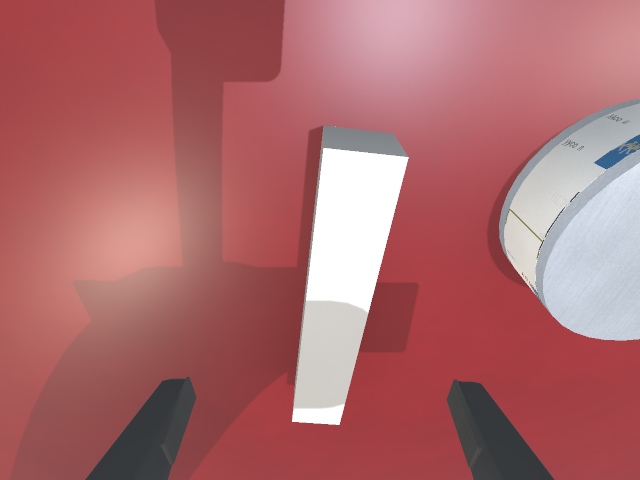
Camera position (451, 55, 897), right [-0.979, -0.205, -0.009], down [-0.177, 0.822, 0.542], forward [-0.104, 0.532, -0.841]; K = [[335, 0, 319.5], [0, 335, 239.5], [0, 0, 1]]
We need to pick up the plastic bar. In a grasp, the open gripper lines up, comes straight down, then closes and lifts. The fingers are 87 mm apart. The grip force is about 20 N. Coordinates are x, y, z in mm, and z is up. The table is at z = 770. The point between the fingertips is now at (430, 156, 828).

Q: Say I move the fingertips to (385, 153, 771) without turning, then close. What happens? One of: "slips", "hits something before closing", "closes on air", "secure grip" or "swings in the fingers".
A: hits something before closing

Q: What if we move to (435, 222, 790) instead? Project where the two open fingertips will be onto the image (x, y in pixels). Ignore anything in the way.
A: (207, 393) and (369, 395)
